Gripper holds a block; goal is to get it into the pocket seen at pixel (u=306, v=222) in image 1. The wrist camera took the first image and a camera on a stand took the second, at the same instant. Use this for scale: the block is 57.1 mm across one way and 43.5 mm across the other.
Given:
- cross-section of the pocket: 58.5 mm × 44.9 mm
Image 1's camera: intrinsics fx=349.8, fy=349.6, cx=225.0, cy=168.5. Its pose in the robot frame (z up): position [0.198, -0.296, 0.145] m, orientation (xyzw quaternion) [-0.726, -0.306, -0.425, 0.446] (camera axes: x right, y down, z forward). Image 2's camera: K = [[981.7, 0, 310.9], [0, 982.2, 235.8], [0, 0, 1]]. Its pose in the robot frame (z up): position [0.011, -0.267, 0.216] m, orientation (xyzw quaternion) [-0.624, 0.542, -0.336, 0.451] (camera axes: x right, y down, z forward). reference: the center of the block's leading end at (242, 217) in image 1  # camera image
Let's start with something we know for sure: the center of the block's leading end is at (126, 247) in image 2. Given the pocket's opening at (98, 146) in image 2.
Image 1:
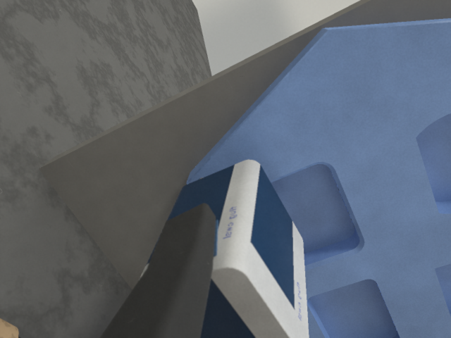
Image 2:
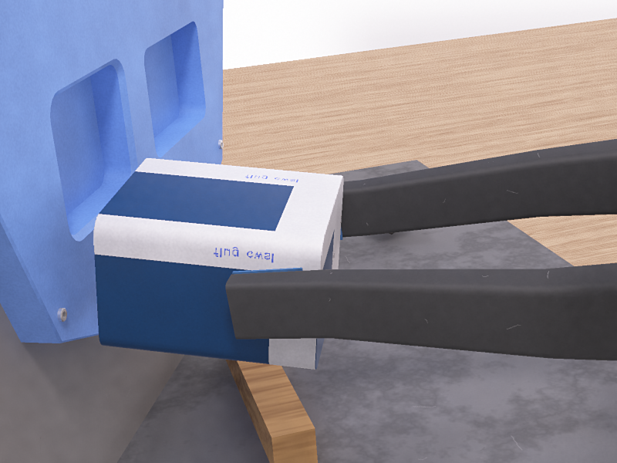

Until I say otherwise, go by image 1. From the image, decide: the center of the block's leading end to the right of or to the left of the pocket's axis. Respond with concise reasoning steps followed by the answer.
Leading end at (242, 217), pocket at (306, 222)
Gap along the axis ≈ 15.6 mm
Pushed straight in, it lands at (243, 202)
Its miss has a component of 60.5 px to the left
Scale that way ≈ 1.86 px/mm
Offset = 60.5 / 1.86 = 32.5 mm
So: left

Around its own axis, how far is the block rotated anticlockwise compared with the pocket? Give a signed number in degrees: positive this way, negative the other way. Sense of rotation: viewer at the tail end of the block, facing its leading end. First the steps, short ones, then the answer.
Across its leading end, its midline runs from (205, 230) to (282, 203)
Matched to the pocket, that would run from (205, 229) to (283, 204)
So it's rolled about 2° anticlockwise
So: +2

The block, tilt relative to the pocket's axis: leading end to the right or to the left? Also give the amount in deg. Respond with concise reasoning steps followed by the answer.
Leading end at (242, 217)
50 mm back along its center line: (228, 300)
If it were straight, that would be at (239, 291)
The difference has a component of 13.2 px to the left
At about 2.67 px/mm, that's 13.2 / 2.67 = 4.9 mm
Its tail end leans asin(4.9 / 50) = 6° that way, so its leading end points to the right
So: right, 6°

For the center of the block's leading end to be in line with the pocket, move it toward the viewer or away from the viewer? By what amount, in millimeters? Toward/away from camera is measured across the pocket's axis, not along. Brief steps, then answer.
Image 1: leading end at (242, 217), pocket at (306, 222)
Image 2: leading end at (126, 247), pocket at (98, 146)
Let g be the gap along the axis, d the offset away from image 1's camera, and s the offset to the right in image 1
s ≈ -32.5 mm
In image 1 it looks -8.8 mm out along the axis: 0.56 g + 0.82 d + 0.12 s = -8.8
In image 2 it looks 7.4 mm out along the axis: 0.92 g + 0.4 d + 0.01 s = 7.4
Solving: g = 15.6 mm, d = -16.7 mm
So: away, 16.7 mm

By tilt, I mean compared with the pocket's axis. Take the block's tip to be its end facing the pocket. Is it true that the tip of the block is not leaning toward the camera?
No

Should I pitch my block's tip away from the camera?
Yes.
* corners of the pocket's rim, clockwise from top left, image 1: (246, 194), (327, 161), (363, 248), (288, 273)
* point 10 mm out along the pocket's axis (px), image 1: (309, 232)
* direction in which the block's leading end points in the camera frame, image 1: [0.15, -0.50, 0.85]
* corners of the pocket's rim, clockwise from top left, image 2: (50, 102), (120, 60), (138, 181), (74, 241)
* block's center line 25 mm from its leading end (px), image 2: (203, 255)
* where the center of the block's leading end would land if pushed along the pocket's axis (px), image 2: (80, 247)
